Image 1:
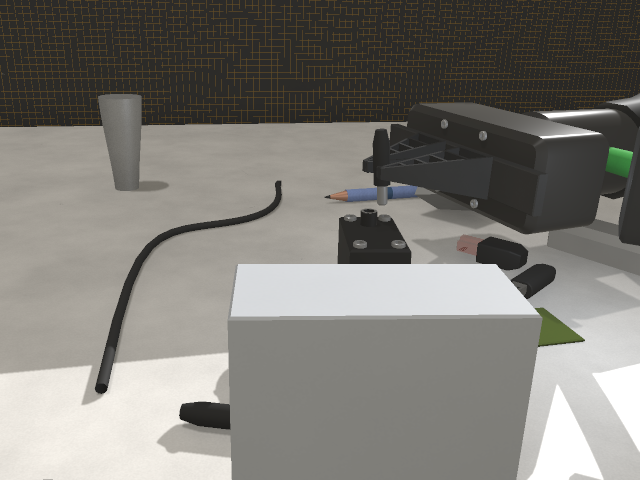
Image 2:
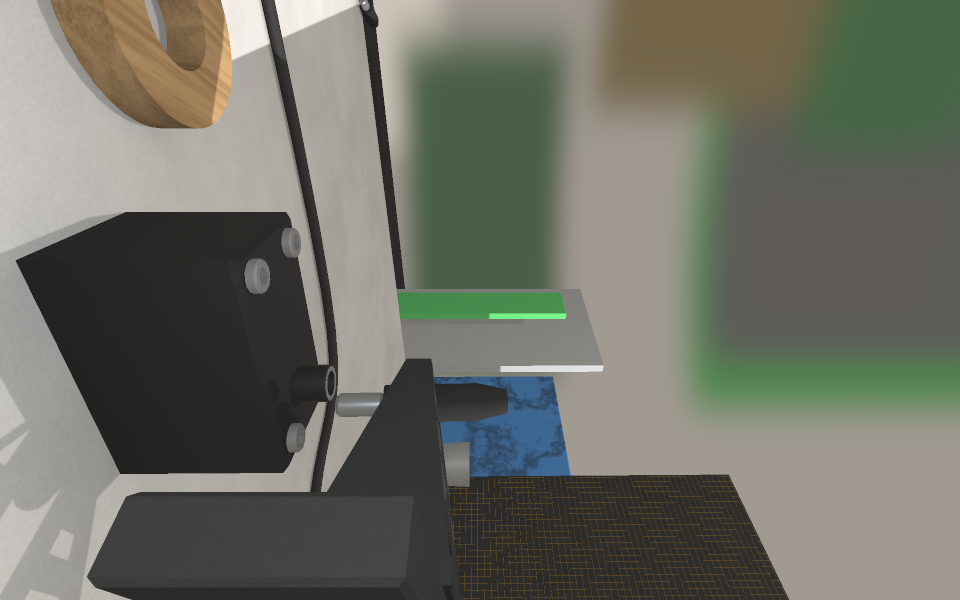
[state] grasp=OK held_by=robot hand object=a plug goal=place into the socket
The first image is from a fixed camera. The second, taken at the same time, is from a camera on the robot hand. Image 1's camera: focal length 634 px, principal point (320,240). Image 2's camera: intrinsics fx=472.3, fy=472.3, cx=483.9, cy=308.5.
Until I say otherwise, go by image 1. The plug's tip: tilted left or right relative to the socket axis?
Right
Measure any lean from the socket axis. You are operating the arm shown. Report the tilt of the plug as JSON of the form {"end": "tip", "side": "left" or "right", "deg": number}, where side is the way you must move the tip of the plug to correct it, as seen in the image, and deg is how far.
{"end": "tip", "side": "left", "deg": 4}
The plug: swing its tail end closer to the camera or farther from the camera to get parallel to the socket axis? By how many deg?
1° closer
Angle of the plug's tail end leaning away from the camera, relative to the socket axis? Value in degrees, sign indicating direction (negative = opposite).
+1
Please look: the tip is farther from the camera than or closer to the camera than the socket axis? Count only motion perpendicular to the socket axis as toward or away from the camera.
Farther
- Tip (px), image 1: (382,204)
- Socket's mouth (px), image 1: (369,210)
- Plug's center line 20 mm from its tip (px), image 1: (381,167)
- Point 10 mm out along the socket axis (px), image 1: (370,192)
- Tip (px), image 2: (336,405)
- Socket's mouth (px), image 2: (330,383)
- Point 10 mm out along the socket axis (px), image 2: (372,382)
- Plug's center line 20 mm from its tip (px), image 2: (423,403)
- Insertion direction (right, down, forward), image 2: [-1.00, 0.00, -0.02]
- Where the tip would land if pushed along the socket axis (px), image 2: (323,405)
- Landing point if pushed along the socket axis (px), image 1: (381,210)
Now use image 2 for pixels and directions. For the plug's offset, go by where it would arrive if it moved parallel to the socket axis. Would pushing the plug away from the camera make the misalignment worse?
No
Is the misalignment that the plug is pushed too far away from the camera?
No
